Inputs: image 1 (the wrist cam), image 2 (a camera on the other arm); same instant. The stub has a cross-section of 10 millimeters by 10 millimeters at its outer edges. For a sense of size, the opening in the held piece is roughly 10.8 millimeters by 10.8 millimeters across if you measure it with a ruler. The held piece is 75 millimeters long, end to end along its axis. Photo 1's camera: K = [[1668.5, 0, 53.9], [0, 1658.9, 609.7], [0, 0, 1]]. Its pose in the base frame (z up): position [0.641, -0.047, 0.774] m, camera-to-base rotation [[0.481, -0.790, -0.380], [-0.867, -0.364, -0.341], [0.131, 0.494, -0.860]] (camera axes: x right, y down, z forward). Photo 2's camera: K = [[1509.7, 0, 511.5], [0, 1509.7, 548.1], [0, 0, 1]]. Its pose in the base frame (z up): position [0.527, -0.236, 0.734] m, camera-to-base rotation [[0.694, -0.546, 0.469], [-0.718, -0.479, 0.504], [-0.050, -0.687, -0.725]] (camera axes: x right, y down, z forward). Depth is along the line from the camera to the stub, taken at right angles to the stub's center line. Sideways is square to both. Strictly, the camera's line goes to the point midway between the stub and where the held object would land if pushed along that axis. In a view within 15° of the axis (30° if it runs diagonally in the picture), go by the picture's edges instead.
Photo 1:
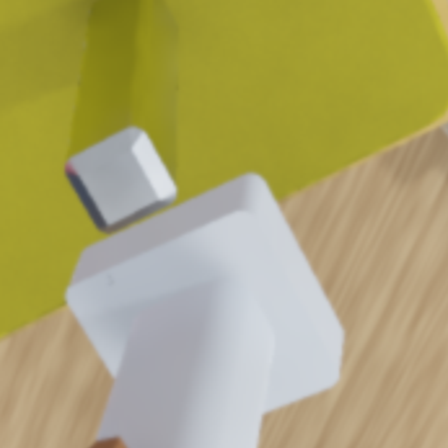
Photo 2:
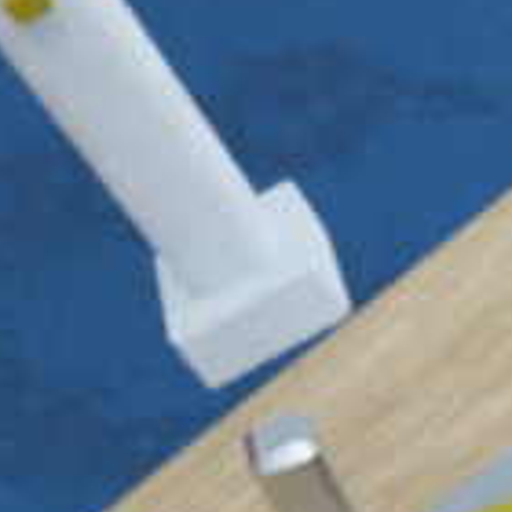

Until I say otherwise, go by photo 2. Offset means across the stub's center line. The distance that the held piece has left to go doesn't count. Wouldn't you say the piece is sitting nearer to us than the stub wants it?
Yes
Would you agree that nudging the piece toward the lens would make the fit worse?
Yes
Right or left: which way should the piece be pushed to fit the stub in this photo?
It should be pushed to the left.
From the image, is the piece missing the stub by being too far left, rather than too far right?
No
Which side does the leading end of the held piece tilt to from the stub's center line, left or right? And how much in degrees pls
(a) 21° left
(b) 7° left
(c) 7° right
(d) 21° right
c
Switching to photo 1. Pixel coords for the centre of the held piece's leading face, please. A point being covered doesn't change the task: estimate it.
(212, 295)
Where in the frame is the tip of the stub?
(120, 187)
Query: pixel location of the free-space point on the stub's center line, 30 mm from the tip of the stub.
(109, 308)
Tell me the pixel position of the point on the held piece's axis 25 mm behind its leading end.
(179, 431)
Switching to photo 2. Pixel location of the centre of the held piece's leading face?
(268, 307)
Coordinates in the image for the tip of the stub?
(275, 434)
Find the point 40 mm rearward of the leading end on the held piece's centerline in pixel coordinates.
(76, 43)
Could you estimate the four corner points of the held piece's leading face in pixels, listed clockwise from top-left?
(190, 300), (323, 226), (353, 314), (209, 393)
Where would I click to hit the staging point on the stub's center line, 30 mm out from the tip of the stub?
(183, 271)
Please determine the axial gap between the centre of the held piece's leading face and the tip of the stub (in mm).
24.4 mm
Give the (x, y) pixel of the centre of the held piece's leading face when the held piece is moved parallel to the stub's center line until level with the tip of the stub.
(337, 439)
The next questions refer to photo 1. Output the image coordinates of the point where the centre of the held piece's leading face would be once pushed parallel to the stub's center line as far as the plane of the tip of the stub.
(209, 198)
